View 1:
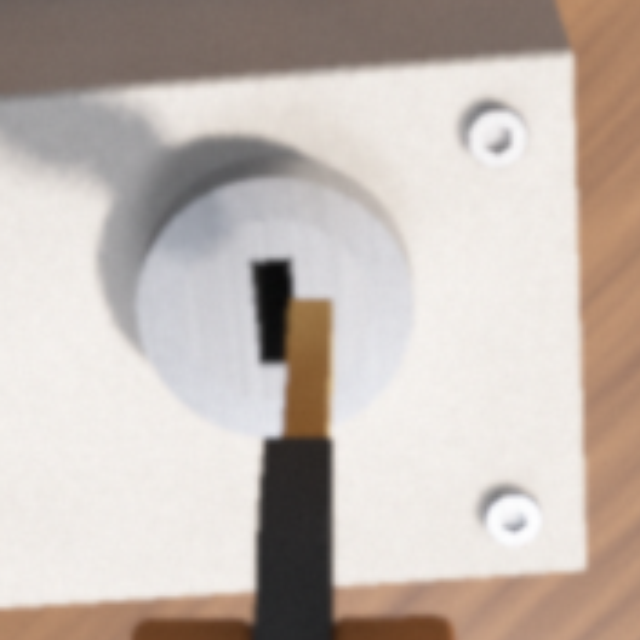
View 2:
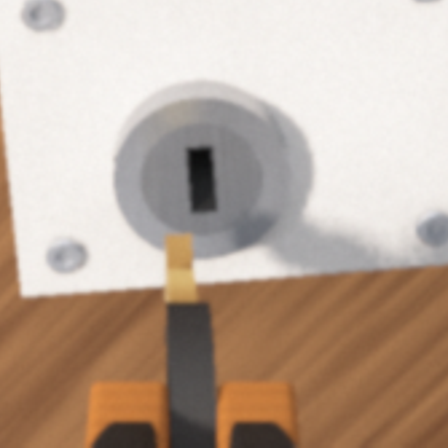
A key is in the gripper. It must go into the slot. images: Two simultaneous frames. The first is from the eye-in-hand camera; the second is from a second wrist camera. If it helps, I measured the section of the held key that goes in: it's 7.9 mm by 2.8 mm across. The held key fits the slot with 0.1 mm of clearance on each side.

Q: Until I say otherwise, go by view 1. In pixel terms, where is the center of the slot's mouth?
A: (275, 312)
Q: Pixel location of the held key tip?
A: (313, 331)
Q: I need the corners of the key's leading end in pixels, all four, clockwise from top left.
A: (292, 315), (334, 315), (334, 347), (293, 347)
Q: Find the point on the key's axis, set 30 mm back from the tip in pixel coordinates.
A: (300, 568)
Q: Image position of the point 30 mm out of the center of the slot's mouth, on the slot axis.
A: (264, 489)
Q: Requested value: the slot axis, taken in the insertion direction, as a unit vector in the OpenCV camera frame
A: [0.03, -0.47, 0.88]
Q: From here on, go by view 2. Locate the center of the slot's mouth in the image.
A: (201, 179)
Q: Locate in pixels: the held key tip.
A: (177, 252)
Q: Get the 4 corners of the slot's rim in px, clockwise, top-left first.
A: (185, 147), (212, 145), (217, 211), (190, 213)
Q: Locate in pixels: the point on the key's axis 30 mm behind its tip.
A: (187, 391)
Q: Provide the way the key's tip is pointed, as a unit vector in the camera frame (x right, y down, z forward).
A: [-0.04, -0.17, 0.99]
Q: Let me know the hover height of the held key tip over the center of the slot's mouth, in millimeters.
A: 11.2 mm
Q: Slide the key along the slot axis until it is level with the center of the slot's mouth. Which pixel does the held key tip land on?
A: (176, 203)
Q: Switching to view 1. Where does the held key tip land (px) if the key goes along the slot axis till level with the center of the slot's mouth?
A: (315, 273)
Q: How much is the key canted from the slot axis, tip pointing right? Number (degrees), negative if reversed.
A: +0.6
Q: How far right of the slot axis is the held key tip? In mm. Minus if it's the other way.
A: +2.7
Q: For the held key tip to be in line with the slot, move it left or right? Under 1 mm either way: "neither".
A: Left
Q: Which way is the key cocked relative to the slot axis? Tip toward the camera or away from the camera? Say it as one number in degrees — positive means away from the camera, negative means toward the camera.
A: -5.1
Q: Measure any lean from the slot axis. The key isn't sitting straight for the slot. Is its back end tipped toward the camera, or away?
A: Away
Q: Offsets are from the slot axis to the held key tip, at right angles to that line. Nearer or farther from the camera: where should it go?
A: farther
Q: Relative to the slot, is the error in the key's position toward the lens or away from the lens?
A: Toward the lens
